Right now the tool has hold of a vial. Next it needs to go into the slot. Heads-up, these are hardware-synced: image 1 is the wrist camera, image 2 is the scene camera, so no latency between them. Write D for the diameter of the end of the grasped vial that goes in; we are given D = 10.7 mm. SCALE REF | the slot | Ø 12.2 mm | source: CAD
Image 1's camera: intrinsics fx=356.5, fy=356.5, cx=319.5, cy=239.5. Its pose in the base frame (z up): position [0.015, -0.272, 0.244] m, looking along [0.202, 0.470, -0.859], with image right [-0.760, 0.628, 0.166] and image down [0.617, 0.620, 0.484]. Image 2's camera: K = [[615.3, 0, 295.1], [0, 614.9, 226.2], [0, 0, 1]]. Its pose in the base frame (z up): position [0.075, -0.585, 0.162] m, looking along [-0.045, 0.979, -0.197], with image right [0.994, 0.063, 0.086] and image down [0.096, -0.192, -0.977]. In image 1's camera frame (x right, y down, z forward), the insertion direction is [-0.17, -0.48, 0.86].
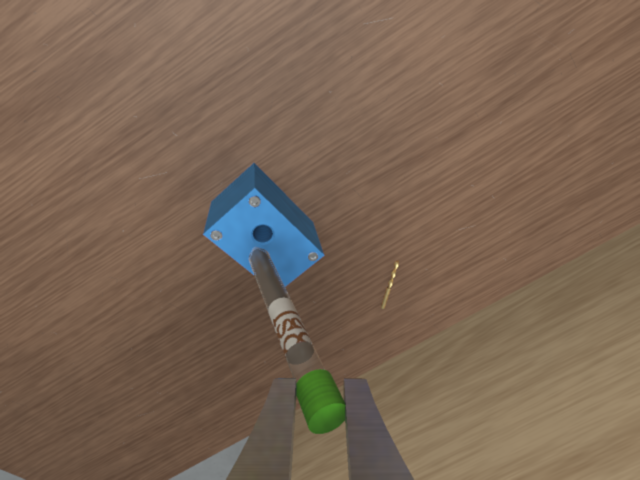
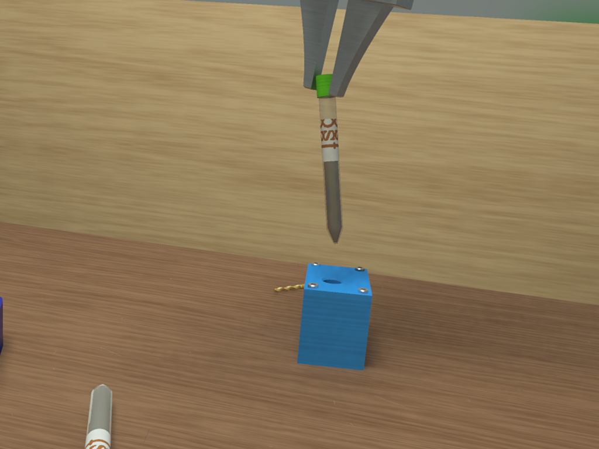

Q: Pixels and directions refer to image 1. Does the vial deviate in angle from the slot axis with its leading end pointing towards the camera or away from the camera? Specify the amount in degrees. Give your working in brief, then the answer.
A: Leading end at (255, 248)
50 mm back along its center line: (279, 304)
If it were straight, that would be at (256, 309)
The difference has a component of 1.6 px towards the camera
At about 1.86 px/mm, that's 1.6 / 1.86 = 0.9 mm
Its rear end leans asin(0.9 / 50) = 1° that way, so its leading end points away from the camera
=> 1° away
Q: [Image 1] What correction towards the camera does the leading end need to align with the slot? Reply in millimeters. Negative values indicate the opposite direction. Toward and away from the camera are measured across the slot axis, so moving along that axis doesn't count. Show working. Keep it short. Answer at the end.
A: Image 1: leading end at (255, 248), slot at (262, 234)
Image 2: leading end at (335, 243), slot at (332, 280)
Let g be the gap along the axis, d the offset away from image 1's camera, and s the offset to the right in image 1
s ≈ -4.6 mm
In image 1 it looks 7.4 mm out along the axis: 0.47 g + 0.88 d + 0.02 s = 7.4
In image 2 it looks 23.6 mm out along the axis: 0.96 g + 0.21 d + 0.18 s = 23.6
Solving: g = 26.7 mm, d = -5.7 mm
=> -5.7
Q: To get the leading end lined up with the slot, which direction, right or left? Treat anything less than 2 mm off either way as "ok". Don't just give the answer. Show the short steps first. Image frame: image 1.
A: Leading end at (255, 248), slot at (262, 234)
Gap along the axis ≈ 26.7 mm
Pushed straight in, it lands at (254, 226)
Its miss has a component of 7.7 px left
Scale that way ≈ 1.67 px/mm
Offset = 7.7 / 1.67 = 4.6 mm
=> Right
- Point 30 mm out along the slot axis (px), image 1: (264, 260)
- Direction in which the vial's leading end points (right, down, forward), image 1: [-0.35, -0.45, 0.82]
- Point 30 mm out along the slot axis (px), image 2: (336, 236)
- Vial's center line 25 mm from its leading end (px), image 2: (333, 204)
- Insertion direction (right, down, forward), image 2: [-0.09, 0.98, 0.20]
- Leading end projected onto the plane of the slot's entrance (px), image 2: (331, 283)
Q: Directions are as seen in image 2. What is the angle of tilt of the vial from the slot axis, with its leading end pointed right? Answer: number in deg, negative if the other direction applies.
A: 9
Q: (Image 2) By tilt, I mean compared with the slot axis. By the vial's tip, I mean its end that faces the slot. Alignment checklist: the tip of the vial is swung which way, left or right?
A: right
